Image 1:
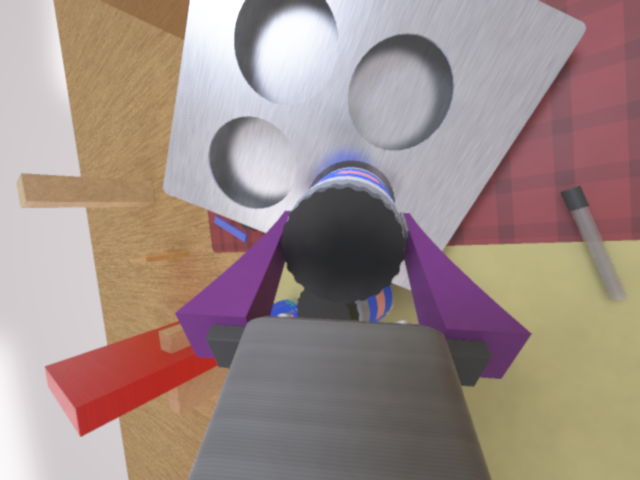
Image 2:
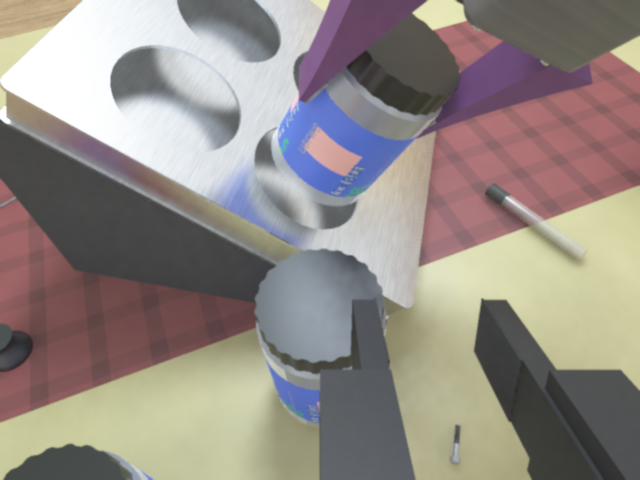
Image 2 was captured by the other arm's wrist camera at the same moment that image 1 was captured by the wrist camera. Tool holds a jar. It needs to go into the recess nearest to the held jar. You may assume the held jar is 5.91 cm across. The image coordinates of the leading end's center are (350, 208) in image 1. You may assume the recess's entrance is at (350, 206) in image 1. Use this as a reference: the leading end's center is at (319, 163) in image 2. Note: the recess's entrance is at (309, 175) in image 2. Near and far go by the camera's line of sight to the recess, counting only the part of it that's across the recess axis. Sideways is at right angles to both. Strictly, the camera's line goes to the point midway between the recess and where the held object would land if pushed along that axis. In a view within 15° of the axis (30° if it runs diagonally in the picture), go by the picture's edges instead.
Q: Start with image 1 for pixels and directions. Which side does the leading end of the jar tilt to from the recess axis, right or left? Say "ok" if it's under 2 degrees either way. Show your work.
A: Leading end at (350, 208)
50 mm back along its center line: (345, 227)
If it were straight, that would be at (350, 232)
The difference has a component of 4.7 px left
At about 1.76 px/mm, that's 4.7 / 1.76 = 2.7 mm
Its rear end leans asin(2.7 / 50) = 3° that way, so its leading end points right
=> Right

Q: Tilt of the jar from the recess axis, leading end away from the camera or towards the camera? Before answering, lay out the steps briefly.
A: If it were straight, the jar would be seen about 16° from end-on
It's seen about 13° from end-on
Its rear end leans 16 - 13 = 3° towards the camera, so its leading end points away from the camera
=> Away

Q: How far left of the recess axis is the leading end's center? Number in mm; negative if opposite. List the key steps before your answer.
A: Leading end at (350, 208), recess at (350, 206)
Gap along the axis ≈ 11.1 mm
Pushed straight in, it lands at (350, 204)
Its miss has a component of 0.2 px right
Scale that way ≈ 1.29 px/mm
Offset = 0.2 / 1.29 = 0.2 mm
=> -0.2

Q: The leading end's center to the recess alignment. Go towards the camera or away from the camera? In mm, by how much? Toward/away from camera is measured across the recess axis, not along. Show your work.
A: Image 1: leading end at (350, 208), recess at (350, 206)
Image 2: leading end at (319, 163), recess at (309, 175)
Let g be the gap along the axis, d the offset away from image 1's camera, and s the offset to the right in image 1
s ≈ 0.1 mm
In image 1 it looks 1.7 mm out along the axis: 0.27 g + 0.96 d = 1.7
In image 2 it looks 8.6 mm out along the axis: 0.71 g - 0.51 d + 0.48 s = 8.6
Solving: g = 11.1 mm, d = -1.3 mm
=> Away, 1.3 mm

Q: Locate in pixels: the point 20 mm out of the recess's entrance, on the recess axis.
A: (350, 213)

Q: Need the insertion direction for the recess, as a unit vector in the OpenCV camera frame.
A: [0.10, -0.39, 0.92]

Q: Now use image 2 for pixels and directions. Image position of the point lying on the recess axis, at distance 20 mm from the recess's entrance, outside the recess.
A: (327, 156)

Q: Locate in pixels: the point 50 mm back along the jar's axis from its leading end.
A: (366, 101)

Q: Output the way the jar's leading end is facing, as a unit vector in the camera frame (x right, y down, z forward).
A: [-0.45, 0.49, 0.75]

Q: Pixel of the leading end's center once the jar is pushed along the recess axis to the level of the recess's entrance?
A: (309, 173)
